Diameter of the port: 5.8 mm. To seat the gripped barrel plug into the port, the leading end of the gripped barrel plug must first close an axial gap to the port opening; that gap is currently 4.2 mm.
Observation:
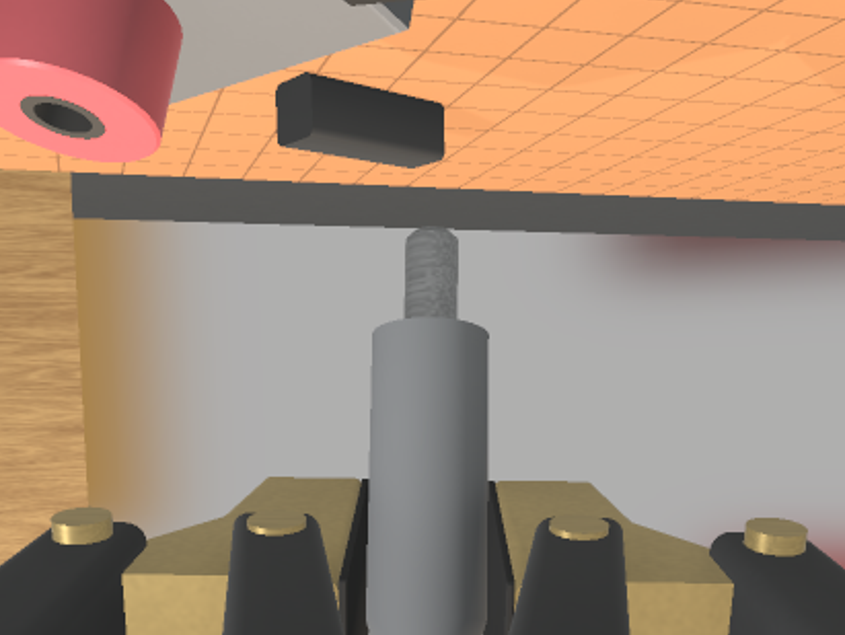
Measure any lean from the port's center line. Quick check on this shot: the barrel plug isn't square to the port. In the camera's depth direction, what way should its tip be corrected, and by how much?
Toward the camera, 2°
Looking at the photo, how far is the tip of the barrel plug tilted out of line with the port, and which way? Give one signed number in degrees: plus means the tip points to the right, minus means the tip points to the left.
-8°
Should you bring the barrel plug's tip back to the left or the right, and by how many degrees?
The right, 8°
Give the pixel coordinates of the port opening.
x=63, y=117
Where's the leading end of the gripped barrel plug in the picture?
x=432, y=233
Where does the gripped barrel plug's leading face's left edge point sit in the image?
x=414, y=231
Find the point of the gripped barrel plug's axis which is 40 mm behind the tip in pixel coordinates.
x=426, y=621
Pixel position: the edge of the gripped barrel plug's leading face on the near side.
x=436, y=226
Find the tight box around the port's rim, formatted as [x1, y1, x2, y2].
[33, 102, 92, 132]
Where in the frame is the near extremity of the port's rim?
x=60, y=104
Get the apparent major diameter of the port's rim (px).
62 px
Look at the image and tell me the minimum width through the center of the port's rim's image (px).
23 px
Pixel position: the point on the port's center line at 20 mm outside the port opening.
x=20, y=306
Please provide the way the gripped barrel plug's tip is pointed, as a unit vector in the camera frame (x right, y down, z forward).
[0.02, -0.99, 0.15]
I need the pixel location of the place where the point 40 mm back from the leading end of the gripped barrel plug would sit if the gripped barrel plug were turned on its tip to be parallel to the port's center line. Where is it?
x=368, y=615
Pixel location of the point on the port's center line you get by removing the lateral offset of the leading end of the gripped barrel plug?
x=54, y=156
